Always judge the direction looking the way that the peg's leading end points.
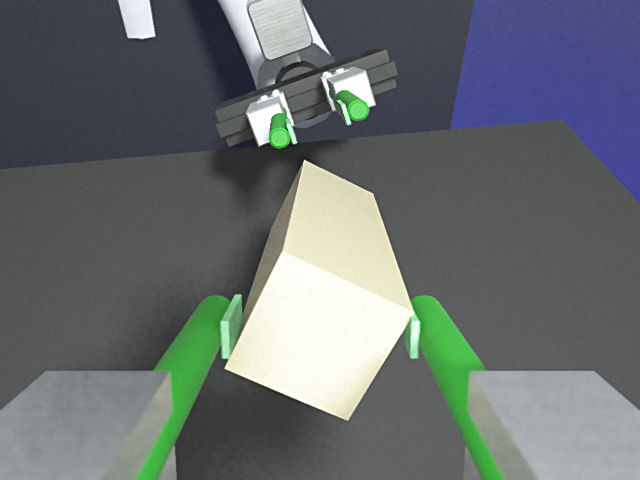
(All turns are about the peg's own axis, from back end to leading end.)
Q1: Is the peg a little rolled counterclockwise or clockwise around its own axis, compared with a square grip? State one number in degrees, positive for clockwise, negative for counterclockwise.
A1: 26.2

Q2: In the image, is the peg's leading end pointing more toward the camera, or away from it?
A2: Away
